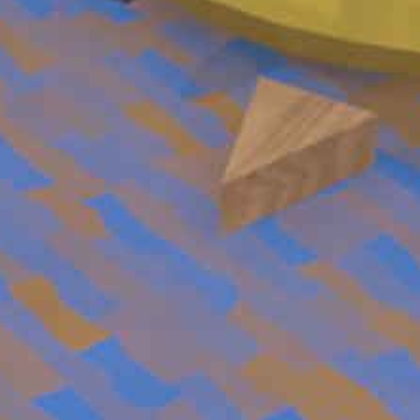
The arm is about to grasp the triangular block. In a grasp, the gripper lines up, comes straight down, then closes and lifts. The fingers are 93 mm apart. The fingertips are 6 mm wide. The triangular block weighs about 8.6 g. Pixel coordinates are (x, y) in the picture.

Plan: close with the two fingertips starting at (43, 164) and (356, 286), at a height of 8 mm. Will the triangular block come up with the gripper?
No
